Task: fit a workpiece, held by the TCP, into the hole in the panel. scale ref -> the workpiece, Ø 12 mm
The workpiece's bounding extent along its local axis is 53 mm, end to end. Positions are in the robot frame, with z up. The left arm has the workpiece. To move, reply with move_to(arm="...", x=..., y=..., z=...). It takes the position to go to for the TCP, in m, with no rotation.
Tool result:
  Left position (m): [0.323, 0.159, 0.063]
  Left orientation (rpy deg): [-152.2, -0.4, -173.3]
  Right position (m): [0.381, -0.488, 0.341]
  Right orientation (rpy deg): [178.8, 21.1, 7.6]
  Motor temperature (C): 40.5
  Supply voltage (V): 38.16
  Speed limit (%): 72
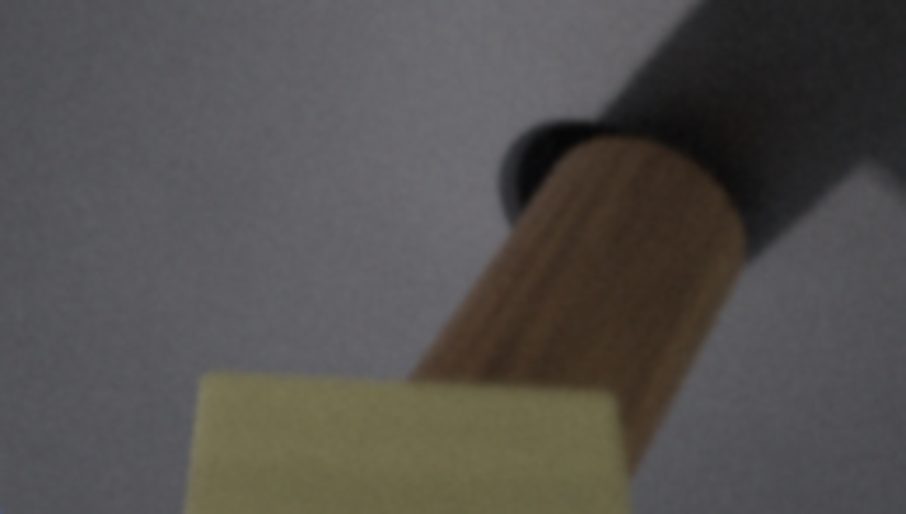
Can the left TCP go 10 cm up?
move_to(arm="left", x=0.323, y=0.159, z=0.163)
